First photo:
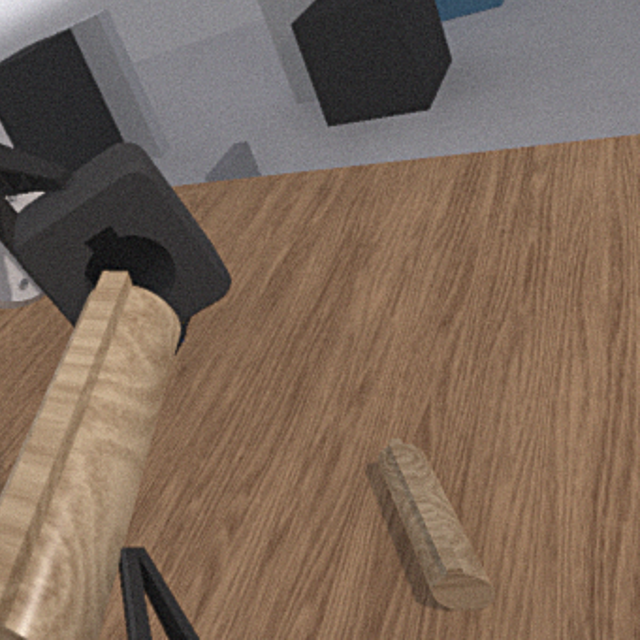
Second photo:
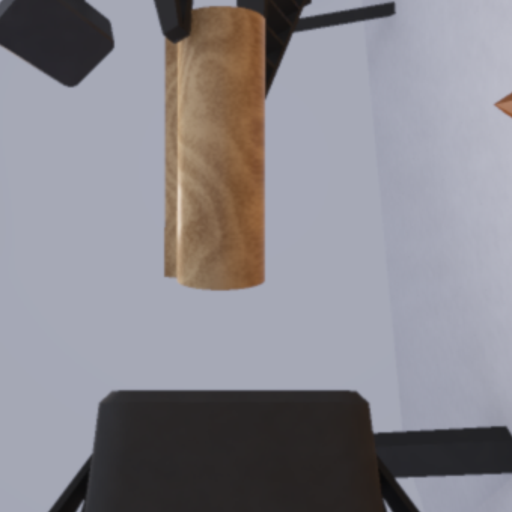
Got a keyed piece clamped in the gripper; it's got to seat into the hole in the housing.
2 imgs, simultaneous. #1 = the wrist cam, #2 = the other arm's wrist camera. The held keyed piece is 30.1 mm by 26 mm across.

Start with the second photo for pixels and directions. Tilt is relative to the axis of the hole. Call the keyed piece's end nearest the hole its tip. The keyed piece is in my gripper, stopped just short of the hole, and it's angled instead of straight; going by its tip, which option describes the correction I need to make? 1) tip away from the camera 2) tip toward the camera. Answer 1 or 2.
2
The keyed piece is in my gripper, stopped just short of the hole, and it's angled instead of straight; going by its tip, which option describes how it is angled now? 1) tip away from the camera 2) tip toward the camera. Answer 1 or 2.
1
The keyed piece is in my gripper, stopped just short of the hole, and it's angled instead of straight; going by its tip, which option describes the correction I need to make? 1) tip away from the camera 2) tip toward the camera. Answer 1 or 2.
2
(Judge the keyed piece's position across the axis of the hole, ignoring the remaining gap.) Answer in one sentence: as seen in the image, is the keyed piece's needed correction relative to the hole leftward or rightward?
Its needed correction is rightward.
